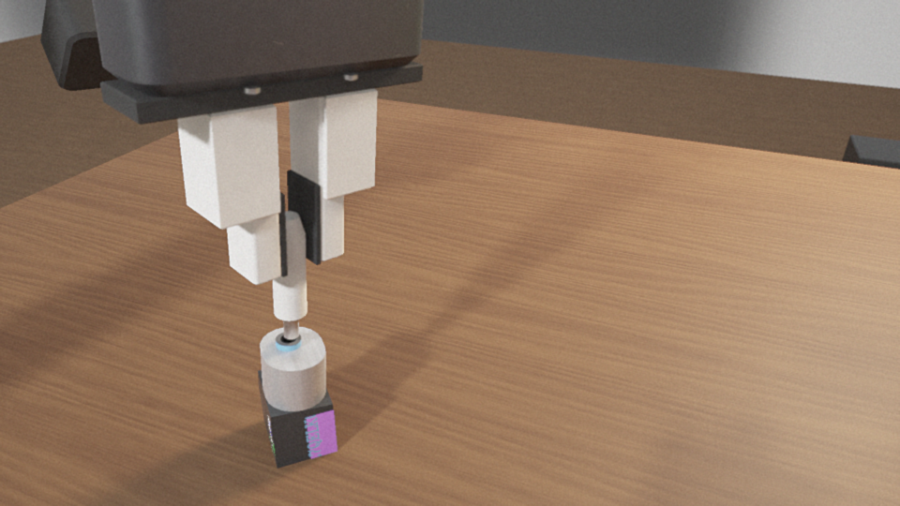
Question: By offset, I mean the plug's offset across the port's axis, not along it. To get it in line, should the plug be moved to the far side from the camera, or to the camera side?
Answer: To the far side from the camera, 2.2 mm.
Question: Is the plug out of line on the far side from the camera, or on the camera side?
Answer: On the camera side, 2.2 mm.
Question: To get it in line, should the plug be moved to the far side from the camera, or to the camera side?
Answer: To the far side from the camera, 2.2 mm.
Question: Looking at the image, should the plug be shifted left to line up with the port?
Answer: Yes
